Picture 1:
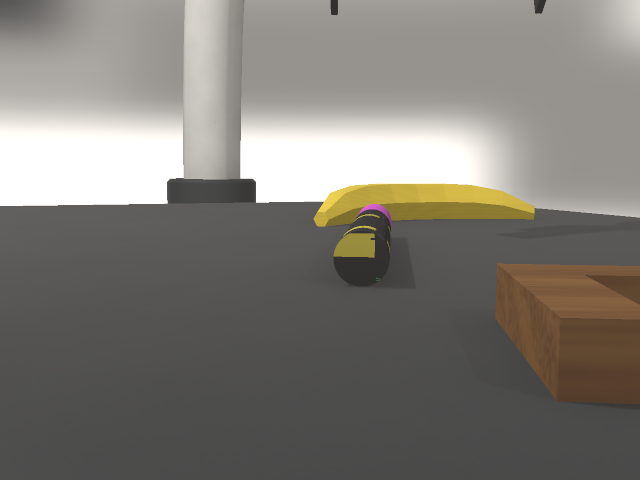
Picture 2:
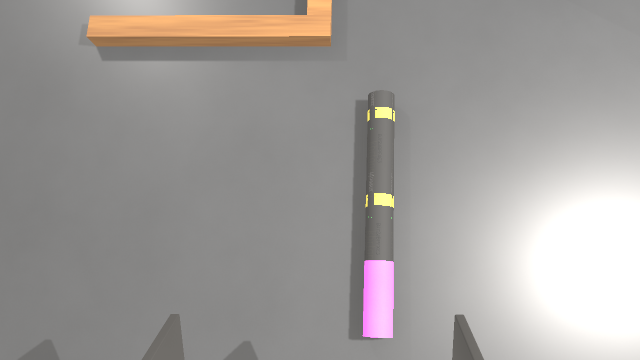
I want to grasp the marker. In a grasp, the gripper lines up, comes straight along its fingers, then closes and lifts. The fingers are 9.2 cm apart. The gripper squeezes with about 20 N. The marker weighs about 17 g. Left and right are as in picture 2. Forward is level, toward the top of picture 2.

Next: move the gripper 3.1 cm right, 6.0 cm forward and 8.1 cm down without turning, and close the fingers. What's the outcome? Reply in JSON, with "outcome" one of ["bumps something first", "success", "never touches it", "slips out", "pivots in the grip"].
{"outcome": "never touches it"}
